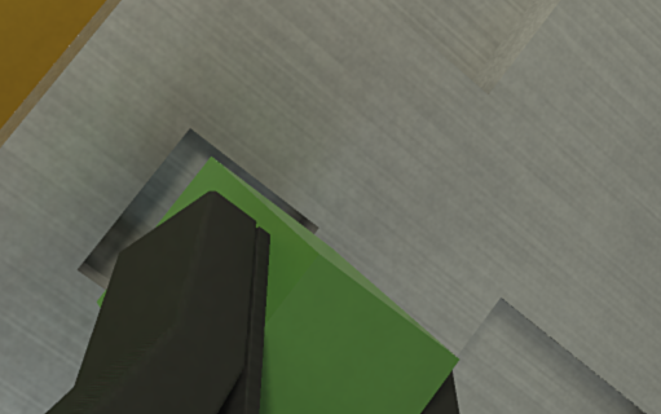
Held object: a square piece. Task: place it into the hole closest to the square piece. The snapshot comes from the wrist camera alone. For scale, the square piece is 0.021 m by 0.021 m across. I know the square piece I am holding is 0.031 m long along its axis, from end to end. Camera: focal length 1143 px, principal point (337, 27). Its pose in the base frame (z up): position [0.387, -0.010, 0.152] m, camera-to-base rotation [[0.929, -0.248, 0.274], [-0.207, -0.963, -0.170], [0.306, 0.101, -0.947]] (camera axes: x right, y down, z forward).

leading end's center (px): (219, 273)
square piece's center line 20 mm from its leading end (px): (281, 346)
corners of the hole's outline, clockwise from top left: (190, 127), (319, 227), (213, 365), (76, 270)
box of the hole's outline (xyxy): [76, 127, 319, 365]
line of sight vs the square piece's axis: 30°
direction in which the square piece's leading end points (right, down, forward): [-0.42, -0.19, 0.89]
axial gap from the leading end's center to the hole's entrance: 11 mm
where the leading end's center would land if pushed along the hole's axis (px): (201, 248)

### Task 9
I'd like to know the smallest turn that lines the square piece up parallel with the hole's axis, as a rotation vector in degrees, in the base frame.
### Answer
[-7, -6, 0]

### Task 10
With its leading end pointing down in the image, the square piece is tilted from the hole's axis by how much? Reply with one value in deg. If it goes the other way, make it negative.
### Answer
-5

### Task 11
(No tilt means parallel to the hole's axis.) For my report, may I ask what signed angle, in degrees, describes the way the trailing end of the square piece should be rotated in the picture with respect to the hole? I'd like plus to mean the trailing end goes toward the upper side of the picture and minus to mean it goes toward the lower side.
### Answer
+5°

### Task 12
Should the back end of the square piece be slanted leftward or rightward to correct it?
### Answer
It should be slanted leftward.

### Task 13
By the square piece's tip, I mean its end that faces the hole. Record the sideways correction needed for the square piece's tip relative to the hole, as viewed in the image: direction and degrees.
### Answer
Right, 7°
